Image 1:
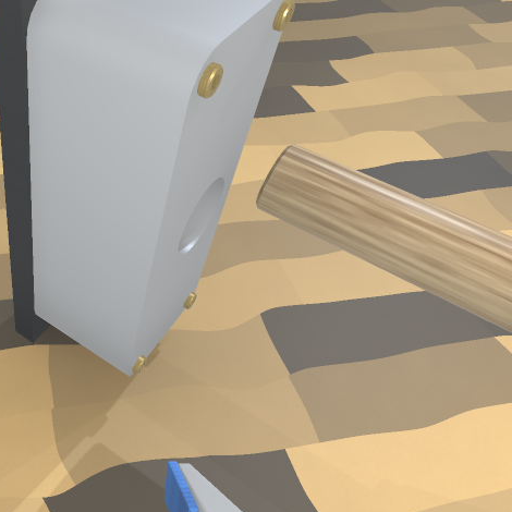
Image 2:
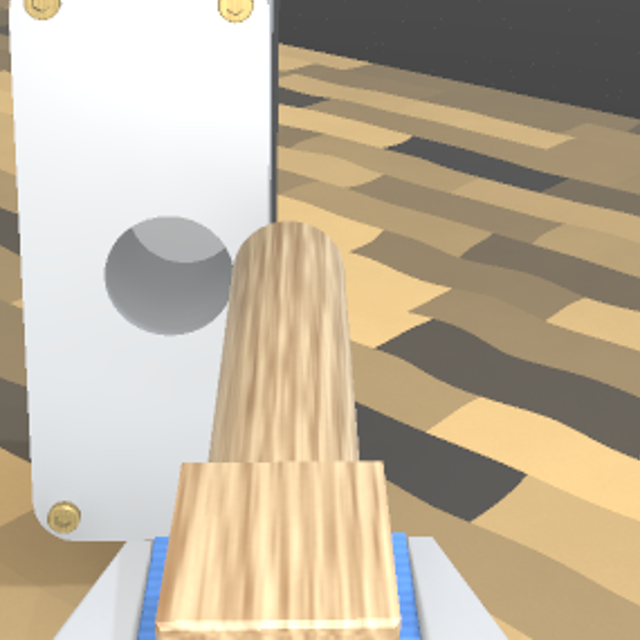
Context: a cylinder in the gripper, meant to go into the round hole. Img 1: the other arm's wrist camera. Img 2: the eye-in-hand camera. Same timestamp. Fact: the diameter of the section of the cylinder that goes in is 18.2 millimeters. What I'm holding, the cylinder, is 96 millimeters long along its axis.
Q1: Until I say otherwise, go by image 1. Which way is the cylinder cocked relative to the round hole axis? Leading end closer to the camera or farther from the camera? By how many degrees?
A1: 0°

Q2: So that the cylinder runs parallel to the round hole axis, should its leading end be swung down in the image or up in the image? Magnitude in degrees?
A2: down, 1°

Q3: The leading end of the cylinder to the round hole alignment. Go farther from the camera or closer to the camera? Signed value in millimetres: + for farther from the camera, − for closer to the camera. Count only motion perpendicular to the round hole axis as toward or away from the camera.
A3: -12.2

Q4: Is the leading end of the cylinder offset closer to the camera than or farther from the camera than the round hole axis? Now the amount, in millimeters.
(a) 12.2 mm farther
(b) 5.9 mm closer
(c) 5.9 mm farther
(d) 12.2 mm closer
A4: a

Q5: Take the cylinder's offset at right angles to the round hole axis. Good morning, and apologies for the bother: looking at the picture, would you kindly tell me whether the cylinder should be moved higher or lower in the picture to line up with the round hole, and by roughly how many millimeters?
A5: Lower, by 16.8 mm

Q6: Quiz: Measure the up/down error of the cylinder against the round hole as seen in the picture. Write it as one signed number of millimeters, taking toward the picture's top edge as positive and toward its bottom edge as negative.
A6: +16.8 mm

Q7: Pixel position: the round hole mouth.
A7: (201,217)

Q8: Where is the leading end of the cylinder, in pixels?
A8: (273,175)

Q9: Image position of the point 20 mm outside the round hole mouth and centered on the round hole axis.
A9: (276,254)

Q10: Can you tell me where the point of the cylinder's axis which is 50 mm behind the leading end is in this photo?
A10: (483,271)

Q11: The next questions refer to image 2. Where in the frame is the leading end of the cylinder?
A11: (288,270)

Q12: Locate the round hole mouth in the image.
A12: (169,276)

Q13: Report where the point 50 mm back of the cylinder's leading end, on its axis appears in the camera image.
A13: (284,439)

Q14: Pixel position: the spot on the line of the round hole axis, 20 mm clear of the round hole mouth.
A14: (157,329)

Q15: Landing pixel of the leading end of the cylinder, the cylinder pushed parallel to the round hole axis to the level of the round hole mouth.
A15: (288,250)

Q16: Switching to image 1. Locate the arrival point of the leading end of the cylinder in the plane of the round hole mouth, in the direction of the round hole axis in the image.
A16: (242,162)
